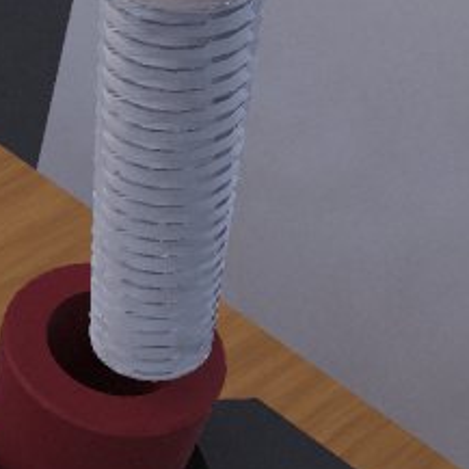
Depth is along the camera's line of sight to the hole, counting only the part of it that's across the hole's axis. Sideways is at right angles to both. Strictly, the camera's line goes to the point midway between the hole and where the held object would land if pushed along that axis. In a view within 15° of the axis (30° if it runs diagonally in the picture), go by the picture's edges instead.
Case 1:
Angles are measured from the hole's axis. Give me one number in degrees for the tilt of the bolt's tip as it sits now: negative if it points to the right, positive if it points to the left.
-10°
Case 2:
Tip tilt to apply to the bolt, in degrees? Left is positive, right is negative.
+10°
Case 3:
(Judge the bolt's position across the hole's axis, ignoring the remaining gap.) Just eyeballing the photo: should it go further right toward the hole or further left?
It should go further left.
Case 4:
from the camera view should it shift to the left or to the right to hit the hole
to the left
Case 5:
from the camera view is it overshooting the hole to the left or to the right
to the right
